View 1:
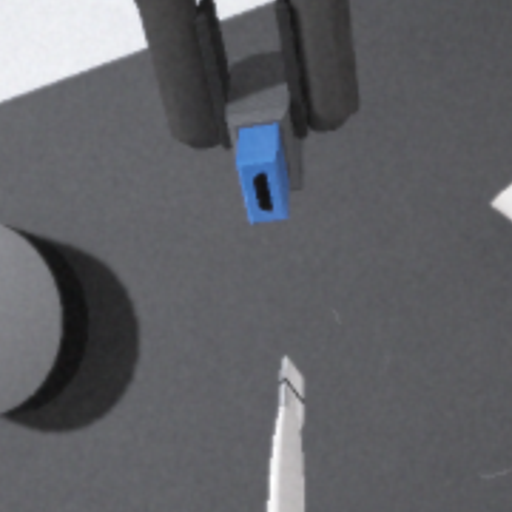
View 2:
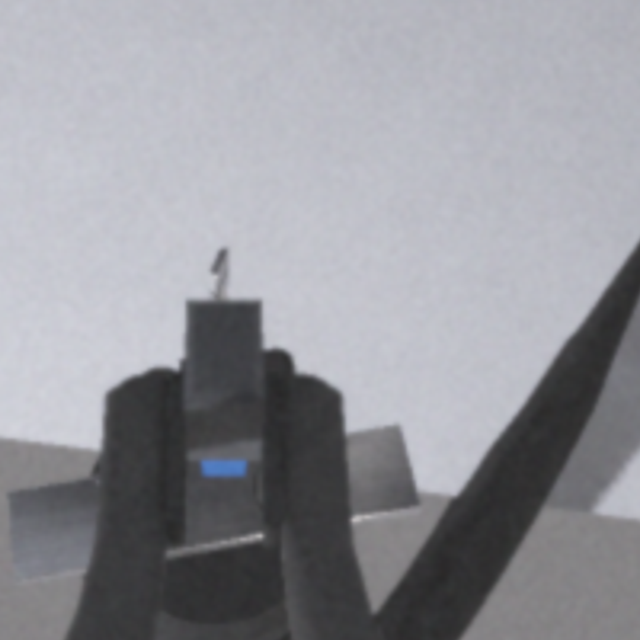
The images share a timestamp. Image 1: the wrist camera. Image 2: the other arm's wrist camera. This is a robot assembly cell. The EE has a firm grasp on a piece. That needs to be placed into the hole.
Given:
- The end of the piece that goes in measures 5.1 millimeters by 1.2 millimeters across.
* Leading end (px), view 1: (291, 368)
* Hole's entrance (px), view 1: (262, 192)
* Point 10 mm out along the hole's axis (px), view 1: (259, 242)
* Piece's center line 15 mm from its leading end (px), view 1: (289, 446)
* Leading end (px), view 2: (218, 261)
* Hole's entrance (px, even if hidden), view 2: (223, 441)
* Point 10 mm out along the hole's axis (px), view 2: (223, 471)
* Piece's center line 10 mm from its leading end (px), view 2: (218, 298)
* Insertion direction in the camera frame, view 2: [0.00, -0.51, -0.86]
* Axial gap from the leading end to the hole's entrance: 2.8 mm
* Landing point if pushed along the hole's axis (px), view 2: (218, 249)
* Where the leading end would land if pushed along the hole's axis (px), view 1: (291, 355)
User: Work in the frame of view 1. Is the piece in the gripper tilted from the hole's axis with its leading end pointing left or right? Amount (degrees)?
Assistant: 0°
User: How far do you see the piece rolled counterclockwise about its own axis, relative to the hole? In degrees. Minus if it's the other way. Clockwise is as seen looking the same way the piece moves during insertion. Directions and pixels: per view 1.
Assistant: 20
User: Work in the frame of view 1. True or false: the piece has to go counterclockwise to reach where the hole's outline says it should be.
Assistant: False.
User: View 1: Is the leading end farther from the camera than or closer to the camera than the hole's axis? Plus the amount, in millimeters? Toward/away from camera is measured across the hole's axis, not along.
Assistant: 26.3 mm farther
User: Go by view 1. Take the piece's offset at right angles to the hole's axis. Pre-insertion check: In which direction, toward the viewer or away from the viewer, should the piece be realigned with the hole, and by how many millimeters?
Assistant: Toward the viewer, 26.3 mm
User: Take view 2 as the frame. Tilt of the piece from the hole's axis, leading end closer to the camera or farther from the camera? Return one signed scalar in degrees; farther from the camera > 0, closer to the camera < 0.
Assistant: 0
